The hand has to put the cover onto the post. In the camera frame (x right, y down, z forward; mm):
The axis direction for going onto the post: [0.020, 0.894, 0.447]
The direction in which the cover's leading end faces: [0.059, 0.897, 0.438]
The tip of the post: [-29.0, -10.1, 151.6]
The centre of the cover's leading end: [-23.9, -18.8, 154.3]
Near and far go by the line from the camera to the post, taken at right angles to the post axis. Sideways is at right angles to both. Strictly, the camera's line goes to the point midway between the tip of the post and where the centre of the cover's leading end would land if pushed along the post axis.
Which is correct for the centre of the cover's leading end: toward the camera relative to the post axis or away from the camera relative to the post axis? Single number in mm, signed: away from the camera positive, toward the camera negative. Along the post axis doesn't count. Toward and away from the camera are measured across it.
+5.1

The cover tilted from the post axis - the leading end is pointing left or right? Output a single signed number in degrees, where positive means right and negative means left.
+2.1

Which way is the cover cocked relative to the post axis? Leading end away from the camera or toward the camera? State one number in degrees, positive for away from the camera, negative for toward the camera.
-0.9

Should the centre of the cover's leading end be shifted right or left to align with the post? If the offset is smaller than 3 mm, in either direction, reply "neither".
left
